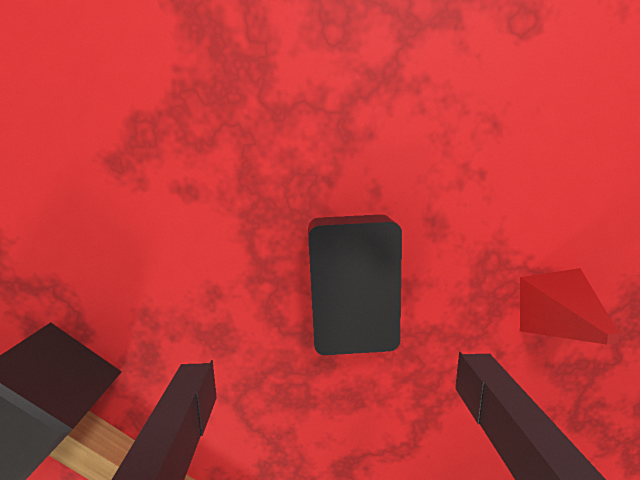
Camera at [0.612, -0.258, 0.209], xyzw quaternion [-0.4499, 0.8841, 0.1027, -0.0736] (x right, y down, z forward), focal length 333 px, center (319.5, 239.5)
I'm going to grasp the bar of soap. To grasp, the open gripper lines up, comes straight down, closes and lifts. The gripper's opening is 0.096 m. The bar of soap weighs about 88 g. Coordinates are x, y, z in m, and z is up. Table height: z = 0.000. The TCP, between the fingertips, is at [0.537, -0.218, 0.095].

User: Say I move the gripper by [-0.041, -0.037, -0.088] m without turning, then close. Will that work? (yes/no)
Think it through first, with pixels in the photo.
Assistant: Open fingertips: [334, 305] and [477, 301]
Their height above the table: 0.008 m
Way in: a finger hits the bar of soap at [336, 304].
Answer: no

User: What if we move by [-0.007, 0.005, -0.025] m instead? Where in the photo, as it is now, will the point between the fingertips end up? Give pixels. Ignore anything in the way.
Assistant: [332, 355]

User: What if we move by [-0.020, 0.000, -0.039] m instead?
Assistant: [352, 353]

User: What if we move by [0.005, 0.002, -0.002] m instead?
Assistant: [325, 364]

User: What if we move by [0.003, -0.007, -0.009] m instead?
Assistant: [345, 346]

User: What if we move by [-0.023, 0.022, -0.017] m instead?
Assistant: [324, 410]

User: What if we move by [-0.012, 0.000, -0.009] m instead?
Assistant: [351, 381]

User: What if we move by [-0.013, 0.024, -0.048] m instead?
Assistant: [306, 358]

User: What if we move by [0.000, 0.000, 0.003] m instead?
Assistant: [338, 380]
